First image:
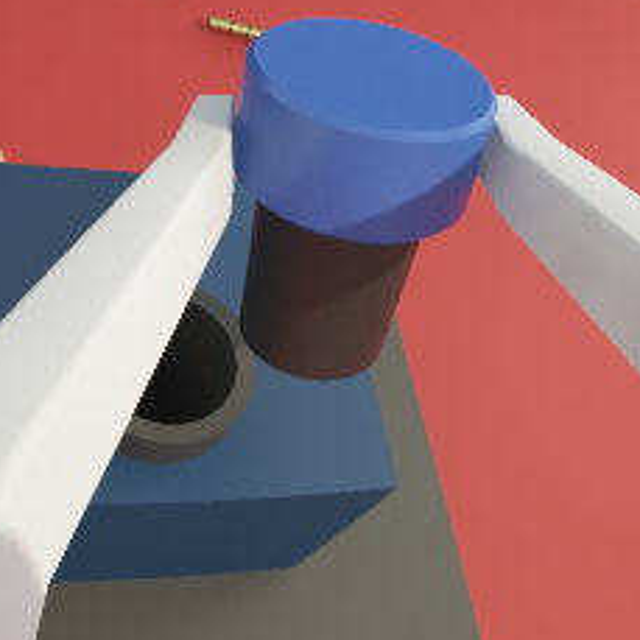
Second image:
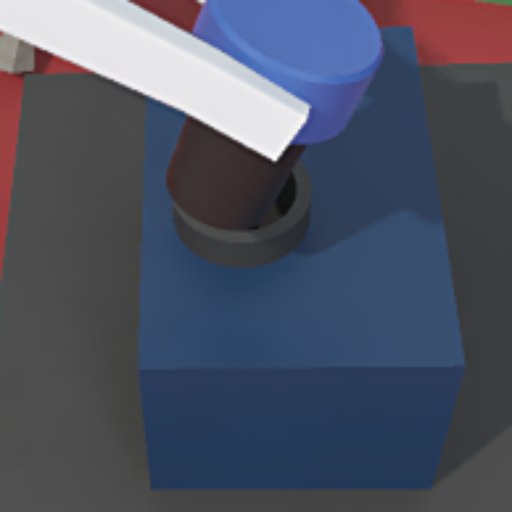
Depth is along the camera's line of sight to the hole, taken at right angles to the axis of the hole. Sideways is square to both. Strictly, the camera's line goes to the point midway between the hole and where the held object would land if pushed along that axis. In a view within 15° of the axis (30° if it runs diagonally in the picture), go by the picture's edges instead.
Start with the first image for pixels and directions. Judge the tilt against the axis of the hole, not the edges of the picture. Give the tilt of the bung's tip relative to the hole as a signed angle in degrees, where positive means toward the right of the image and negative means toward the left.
+16°

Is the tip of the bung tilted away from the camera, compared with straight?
No

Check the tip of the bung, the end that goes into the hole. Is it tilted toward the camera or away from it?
Toward the camera

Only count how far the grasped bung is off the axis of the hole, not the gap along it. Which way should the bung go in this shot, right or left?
It should go left.

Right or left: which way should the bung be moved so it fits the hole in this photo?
left
